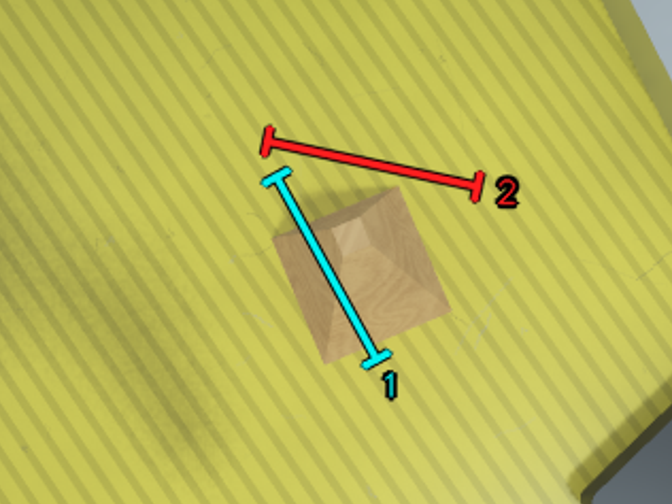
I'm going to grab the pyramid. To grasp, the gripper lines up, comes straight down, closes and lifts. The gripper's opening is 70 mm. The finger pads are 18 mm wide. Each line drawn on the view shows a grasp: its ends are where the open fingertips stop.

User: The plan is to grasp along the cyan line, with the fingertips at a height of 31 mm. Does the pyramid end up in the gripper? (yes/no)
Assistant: yes
